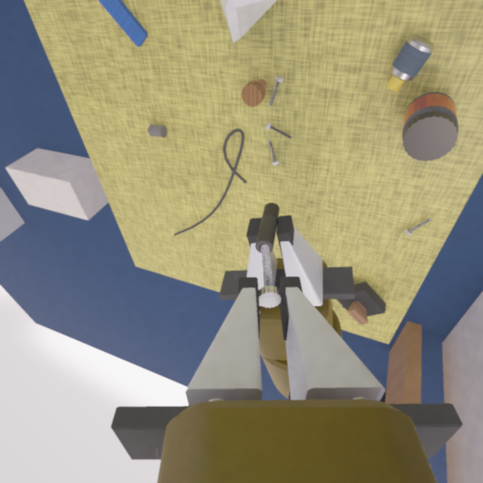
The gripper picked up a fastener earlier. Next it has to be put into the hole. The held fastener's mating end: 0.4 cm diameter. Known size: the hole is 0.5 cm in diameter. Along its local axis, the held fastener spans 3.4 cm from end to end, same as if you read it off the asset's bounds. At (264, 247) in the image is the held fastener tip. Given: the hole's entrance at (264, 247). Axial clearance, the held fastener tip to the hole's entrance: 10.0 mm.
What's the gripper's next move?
Swing the fastener's back end 10 degrees left and 4 degrees away from the camera, pivoting on its leading end. Shift the fastener 9.5 mm away from the camera. Then push it straight in.

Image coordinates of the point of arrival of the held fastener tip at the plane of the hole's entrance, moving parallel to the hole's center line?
(267, 234)

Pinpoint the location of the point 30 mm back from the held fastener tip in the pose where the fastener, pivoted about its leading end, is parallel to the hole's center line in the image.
(255, 294)

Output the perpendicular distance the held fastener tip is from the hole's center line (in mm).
9.5 mm
